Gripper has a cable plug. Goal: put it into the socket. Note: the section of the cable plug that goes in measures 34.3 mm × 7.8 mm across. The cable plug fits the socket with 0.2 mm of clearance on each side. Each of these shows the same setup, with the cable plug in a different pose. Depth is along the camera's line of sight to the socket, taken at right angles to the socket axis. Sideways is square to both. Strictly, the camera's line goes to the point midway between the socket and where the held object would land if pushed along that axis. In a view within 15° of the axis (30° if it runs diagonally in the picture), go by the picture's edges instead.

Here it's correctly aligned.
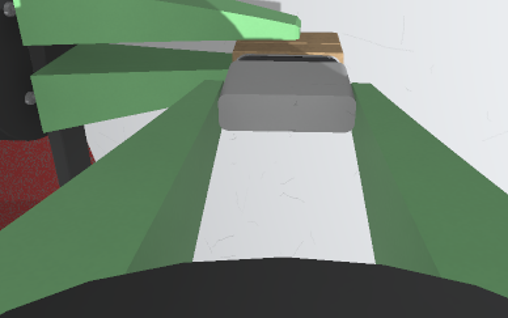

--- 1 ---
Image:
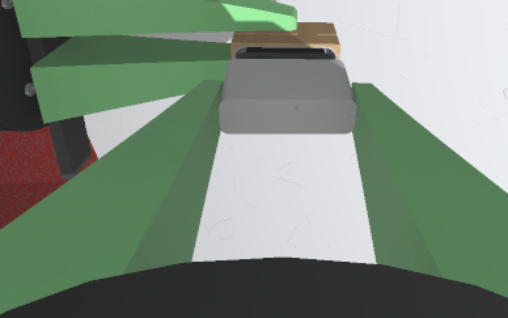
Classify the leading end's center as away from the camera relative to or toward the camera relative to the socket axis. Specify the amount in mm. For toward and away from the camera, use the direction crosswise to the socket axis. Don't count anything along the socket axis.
toward, 0.1 mm

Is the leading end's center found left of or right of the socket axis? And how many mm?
0.0 mm

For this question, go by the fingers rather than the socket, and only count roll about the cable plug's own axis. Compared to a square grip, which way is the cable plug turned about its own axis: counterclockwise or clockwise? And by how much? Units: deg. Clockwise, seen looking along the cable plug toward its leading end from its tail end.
0 deg

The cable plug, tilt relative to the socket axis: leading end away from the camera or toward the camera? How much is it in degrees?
toward, 3 deg

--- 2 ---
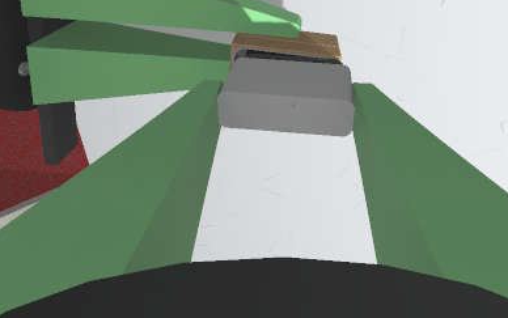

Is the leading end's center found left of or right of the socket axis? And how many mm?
right, 3.0 mm

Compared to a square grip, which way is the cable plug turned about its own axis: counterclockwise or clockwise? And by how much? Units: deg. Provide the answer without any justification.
clockwise, 2 deg

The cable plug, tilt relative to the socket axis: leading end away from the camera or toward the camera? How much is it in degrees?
toward, 1 deg

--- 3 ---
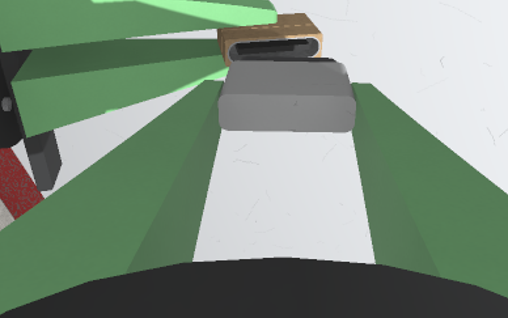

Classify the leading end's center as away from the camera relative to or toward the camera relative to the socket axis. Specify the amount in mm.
toward, 2.0 mm

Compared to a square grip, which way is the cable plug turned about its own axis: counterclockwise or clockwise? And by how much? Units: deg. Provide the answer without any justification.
0 deg

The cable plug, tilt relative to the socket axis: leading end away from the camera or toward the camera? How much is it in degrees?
away, 12 deg

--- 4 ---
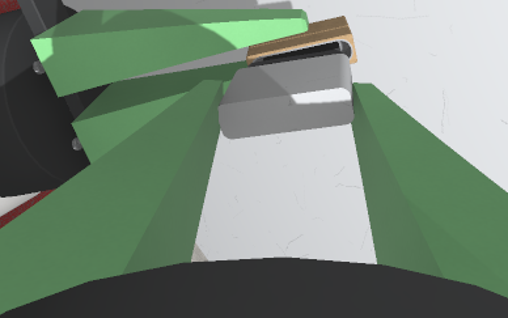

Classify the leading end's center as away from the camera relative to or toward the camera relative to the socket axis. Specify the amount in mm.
away, 0.6 mm

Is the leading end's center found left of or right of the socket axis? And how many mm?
left, 2.2 mm

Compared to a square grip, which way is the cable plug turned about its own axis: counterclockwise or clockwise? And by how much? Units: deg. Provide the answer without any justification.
counterclockwise, 13 deg

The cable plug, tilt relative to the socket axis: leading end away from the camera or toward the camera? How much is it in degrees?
toward, 1 deg

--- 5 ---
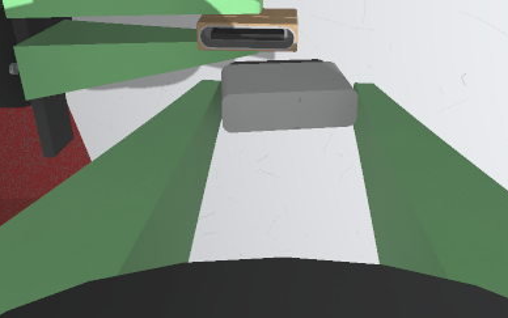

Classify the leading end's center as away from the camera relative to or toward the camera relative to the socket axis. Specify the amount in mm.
away, 3.4 mm

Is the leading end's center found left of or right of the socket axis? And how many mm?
right, 12.4 mm

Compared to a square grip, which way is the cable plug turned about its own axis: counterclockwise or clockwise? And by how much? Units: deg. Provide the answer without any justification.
0 deg

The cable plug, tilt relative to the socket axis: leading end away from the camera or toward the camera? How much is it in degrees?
away, 4 deg

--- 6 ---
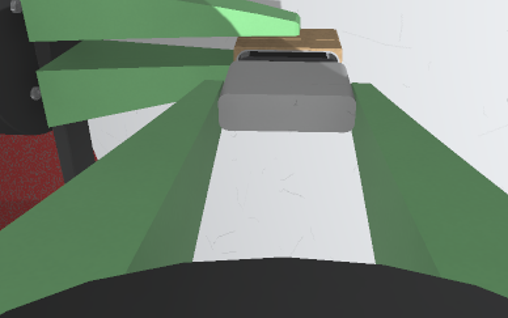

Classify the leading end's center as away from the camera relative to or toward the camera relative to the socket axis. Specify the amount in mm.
away, 0.1 mm

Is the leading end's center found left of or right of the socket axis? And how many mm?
0.0 mm

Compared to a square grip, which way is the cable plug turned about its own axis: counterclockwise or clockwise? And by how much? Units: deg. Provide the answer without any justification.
0 deg

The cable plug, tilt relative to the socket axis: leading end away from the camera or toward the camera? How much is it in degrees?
0 deg

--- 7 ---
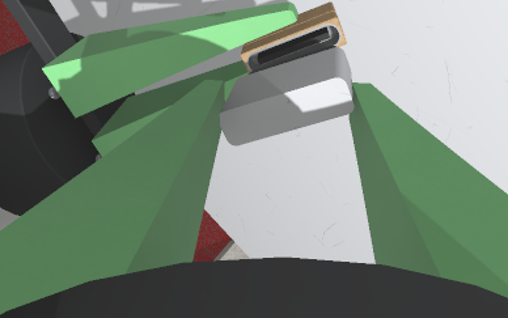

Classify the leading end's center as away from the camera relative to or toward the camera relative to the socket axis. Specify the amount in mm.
away, 2.6 mm

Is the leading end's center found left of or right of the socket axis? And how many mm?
right, 0.4 mm

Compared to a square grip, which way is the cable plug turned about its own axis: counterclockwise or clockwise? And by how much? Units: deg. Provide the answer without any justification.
counterclockwise, 21 deg

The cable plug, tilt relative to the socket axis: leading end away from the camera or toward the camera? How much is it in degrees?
away, 1 deg
